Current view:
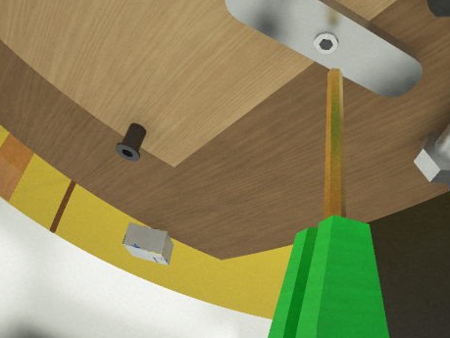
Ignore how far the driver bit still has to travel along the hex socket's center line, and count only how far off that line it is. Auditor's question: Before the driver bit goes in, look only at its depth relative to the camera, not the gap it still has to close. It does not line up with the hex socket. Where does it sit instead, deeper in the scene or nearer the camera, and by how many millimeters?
Deeper in the scene, 2.3 mm

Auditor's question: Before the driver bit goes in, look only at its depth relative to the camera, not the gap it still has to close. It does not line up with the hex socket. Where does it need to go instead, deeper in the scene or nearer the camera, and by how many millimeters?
Nearer the camera, 2.3 mm

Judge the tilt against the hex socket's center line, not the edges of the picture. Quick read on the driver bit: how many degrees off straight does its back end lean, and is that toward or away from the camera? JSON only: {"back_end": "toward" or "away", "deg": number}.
{"back_end": "toward", "deg": 2}

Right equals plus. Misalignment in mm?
3.8 mm

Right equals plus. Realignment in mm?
-3.8 mm

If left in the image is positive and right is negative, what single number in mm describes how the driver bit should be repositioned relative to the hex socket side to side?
+3.8 mm
